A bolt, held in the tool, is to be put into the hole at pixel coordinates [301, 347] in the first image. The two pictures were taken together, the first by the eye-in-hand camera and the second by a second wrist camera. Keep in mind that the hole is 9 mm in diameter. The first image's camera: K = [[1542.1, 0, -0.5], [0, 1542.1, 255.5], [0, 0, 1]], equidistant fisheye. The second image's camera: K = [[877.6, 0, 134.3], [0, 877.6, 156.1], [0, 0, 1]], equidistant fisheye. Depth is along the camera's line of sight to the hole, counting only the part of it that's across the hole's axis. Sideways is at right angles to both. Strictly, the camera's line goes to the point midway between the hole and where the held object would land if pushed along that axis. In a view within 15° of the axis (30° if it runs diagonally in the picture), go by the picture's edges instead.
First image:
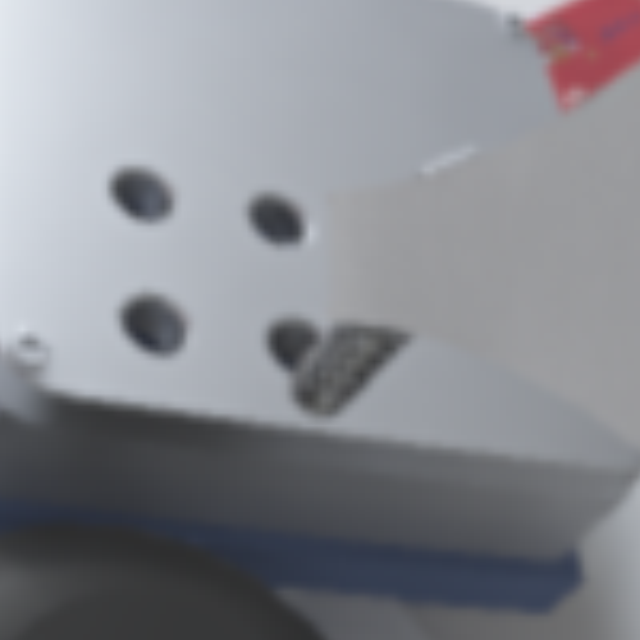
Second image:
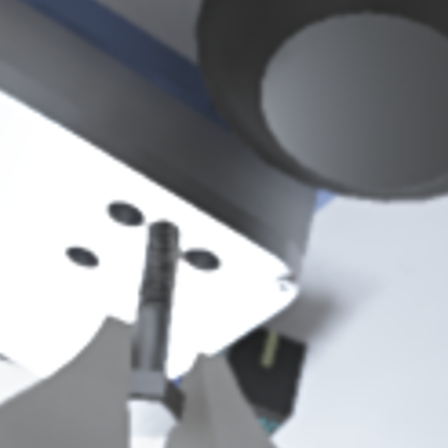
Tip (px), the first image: (316, 391)
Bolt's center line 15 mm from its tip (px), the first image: (363, 340)
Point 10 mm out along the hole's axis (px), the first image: (332, 303)
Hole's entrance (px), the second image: (125, 214)
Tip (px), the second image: (164, 230)
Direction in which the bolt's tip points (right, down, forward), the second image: [0.11, -0.62, 0.78]
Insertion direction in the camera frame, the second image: [0.28, -0.69, 0.67]
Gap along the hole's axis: 10.6 mm
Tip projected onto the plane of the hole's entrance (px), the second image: (177, 193)
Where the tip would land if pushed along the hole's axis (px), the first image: (282, 437)
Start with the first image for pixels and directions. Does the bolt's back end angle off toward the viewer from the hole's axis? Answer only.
Yes
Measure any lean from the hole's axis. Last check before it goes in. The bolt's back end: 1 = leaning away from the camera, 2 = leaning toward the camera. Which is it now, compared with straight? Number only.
2
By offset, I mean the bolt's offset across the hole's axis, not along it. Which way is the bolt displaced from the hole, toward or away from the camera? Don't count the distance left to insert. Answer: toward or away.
toward
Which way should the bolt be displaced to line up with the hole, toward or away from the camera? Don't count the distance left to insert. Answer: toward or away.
away
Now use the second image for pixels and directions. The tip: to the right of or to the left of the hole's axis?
Right
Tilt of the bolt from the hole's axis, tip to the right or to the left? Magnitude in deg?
Left, 8 degrees
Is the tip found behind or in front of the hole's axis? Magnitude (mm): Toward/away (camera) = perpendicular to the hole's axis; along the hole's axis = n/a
In front, 13.2 mm
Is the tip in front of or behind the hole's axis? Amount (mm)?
In front, 13.2 mm
